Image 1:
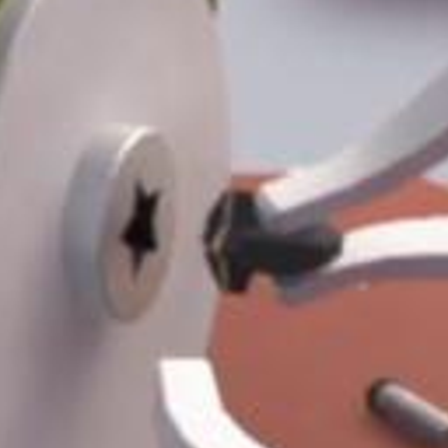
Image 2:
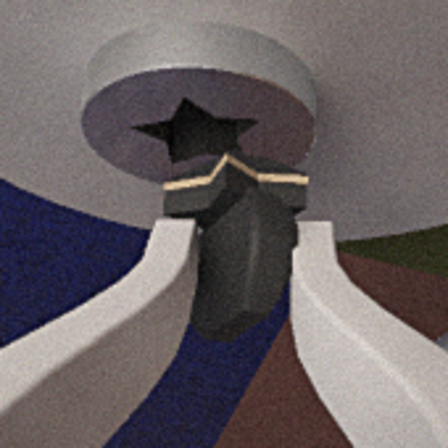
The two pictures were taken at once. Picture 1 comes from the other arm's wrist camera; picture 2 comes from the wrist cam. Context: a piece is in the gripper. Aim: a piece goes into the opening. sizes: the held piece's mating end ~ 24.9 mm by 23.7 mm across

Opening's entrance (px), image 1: (142, 227)
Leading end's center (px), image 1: (207, 235)
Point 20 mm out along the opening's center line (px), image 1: (223, 237)
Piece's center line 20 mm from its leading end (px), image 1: (288, 245)
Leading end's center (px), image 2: (240, 163)
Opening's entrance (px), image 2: (199, 134)
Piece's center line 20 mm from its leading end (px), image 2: (237, 265)
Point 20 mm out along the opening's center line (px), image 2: (193, 227)
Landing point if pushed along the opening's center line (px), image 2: (242, 107)
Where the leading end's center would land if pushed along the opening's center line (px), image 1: (162, 229)
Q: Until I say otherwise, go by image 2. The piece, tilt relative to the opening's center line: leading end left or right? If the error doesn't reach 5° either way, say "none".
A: none
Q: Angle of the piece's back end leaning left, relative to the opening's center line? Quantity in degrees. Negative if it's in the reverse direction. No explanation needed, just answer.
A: 0
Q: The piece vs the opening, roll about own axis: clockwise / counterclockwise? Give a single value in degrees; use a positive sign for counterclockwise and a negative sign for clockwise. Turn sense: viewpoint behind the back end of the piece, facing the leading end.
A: 0
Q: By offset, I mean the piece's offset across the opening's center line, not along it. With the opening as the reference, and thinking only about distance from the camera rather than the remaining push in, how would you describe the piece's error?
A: Closer to the camera than the target
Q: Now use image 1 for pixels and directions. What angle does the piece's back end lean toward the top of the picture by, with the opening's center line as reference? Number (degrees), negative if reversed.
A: 0
